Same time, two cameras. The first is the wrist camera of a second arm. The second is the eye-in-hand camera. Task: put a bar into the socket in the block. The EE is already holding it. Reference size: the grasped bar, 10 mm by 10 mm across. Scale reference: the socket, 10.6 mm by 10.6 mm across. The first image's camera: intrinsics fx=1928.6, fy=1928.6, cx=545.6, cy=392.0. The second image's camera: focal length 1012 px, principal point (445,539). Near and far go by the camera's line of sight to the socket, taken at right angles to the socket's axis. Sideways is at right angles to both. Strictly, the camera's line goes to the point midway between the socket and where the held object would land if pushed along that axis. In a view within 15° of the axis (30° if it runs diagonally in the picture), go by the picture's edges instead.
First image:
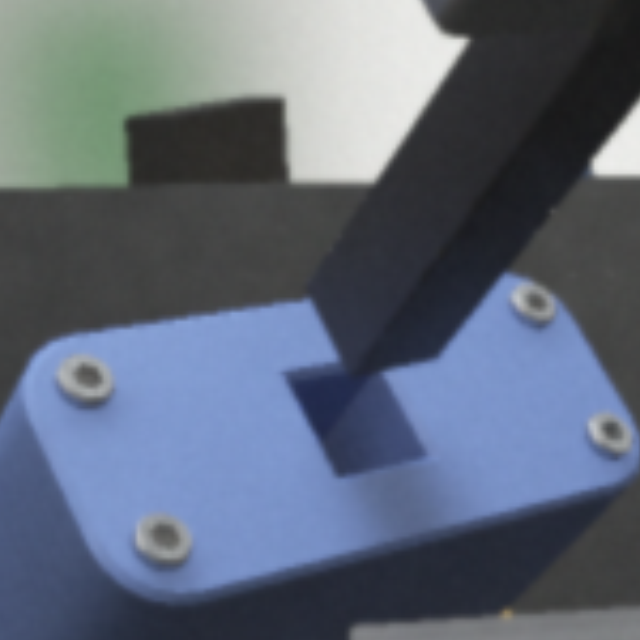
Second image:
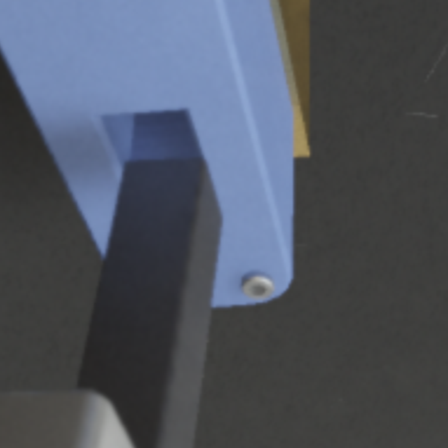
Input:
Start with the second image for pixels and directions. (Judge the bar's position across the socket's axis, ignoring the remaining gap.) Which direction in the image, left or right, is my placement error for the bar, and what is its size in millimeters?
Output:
Right, 3.0 mm
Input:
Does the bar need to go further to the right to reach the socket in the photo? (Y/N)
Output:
N
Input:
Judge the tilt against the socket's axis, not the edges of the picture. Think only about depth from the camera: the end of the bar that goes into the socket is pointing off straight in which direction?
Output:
Away from the camera
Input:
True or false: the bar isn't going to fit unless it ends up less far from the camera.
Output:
False
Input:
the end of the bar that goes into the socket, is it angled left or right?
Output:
right
